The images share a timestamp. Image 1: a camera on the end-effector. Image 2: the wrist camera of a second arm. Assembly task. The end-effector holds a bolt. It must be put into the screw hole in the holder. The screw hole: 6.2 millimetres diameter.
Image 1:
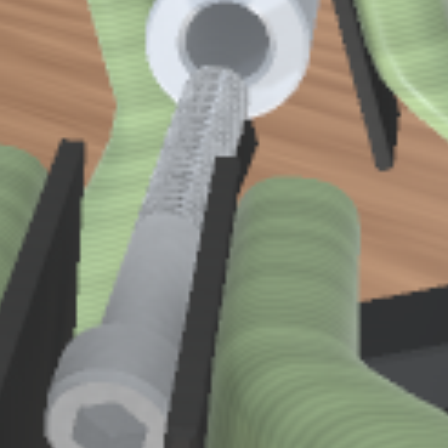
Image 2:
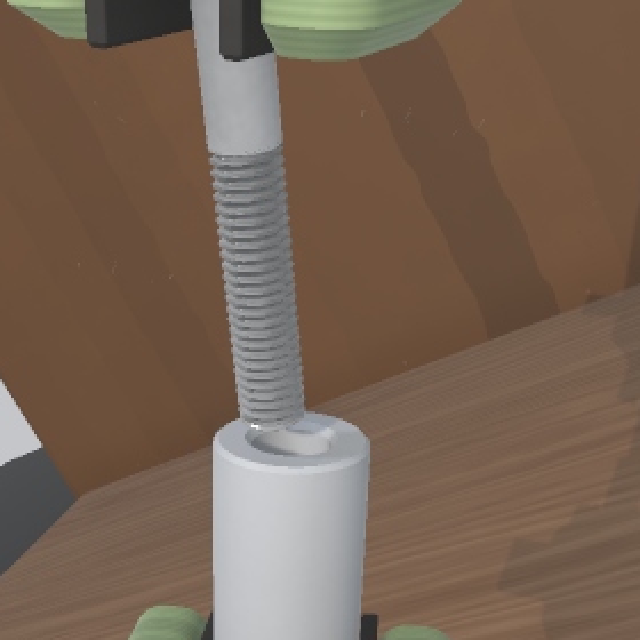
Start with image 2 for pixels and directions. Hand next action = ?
Swing the bolt's tail end 6.1 degrees right and 7.6 degrees farther from the camera, pivoting on its tip. Shift the bolt 1.5 mm right and 2.6 mm farther from the camera. Then push it straight in.
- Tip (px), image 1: (216, 94)
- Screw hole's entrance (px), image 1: (226, 44)
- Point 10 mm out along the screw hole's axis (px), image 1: (212, 89)
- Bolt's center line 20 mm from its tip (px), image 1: (168, 245)
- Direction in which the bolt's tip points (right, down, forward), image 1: [0.22, -0.44, 0.87]
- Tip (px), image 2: (272, 415)
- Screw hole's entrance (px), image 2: (291, 437)
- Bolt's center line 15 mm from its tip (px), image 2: (252, 219)
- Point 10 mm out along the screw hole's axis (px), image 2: (295, 311)
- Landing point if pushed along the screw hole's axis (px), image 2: (272, 449)
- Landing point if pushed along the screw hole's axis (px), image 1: (220, 82)
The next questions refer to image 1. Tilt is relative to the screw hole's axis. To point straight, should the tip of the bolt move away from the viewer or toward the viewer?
away
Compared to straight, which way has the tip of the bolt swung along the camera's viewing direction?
Toward the camera
